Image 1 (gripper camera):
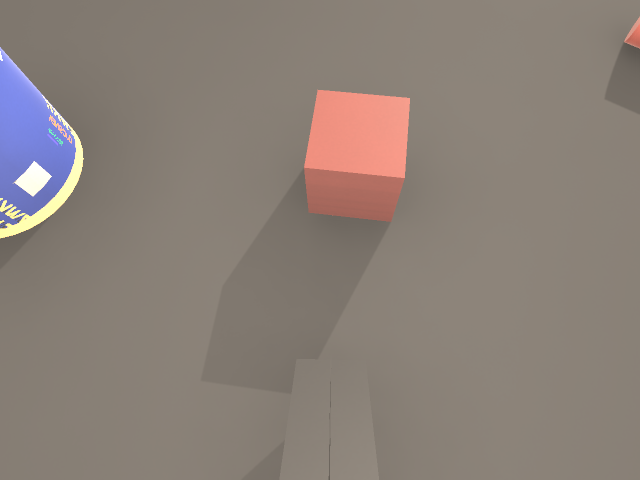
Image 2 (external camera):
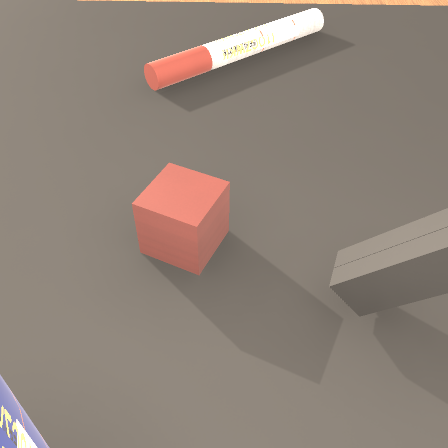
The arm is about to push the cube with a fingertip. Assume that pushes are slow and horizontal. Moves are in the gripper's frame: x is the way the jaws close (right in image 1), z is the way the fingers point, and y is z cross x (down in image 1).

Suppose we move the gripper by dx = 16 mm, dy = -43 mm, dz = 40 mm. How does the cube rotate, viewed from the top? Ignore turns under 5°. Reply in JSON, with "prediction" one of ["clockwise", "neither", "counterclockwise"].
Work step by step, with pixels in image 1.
The push goes from [330, 386] to [382, 192].
In image 1, it goes mostly up.
The center of mass is at [356, 158]. Projected to the push's height, it's at [355, 167].
The push's line passes right of the center of mass.
Pushing up, right of the center of mass, turns it counterclockwise.
Answer: {"prediction": "counterclockwise"}

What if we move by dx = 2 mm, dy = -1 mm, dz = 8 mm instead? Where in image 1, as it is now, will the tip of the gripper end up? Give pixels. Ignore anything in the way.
[336, 363]
